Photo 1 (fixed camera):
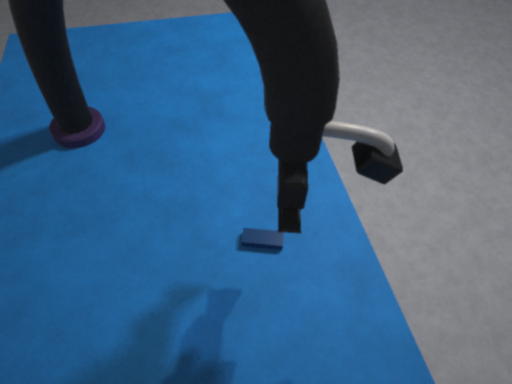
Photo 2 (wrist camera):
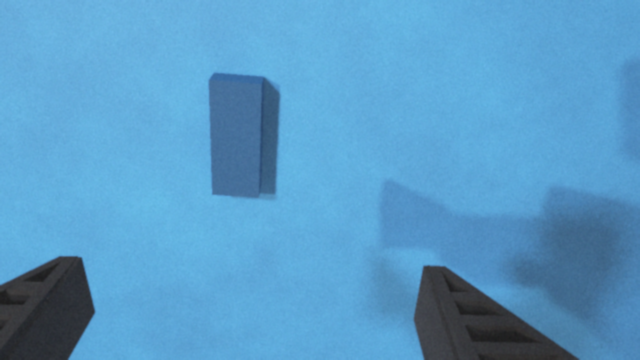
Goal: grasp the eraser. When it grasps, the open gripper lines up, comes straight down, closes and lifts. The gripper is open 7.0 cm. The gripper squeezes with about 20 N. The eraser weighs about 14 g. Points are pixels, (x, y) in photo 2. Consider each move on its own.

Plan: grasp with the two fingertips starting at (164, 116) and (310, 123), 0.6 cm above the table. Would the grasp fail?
No

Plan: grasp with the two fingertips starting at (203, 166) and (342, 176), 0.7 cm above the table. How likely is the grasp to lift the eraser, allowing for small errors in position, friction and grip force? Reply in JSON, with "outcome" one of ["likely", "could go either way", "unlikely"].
{"outcome": "likely"}

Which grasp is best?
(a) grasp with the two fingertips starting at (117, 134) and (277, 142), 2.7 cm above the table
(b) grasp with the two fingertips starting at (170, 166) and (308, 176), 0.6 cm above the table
(b)

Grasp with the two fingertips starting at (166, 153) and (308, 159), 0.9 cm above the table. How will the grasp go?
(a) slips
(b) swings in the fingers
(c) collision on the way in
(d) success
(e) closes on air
d

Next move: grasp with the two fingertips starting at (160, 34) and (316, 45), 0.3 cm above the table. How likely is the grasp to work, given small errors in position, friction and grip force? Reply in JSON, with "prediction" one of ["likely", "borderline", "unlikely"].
{"prediction": "unlikely"}

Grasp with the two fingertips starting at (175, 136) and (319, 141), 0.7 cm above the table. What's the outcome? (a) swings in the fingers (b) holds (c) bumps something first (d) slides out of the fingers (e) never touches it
b

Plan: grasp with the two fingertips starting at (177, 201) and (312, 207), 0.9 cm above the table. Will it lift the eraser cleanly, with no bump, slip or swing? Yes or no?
No

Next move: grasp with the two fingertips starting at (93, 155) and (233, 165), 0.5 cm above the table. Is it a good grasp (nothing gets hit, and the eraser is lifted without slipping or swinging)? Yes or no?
No

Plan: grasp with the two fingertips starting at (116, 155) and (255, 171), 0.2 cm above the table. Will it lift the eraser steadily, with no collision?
No
